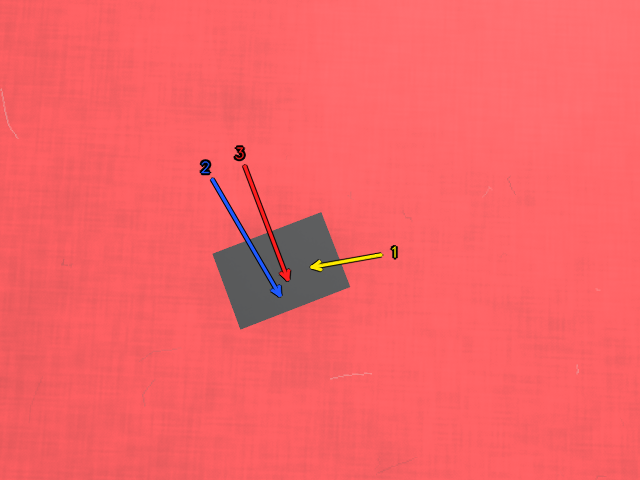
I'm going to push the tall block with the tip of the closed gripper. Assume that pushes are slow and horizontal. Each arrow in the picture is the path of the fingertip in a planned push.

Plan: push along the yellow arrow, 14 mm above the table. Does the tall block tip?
No.
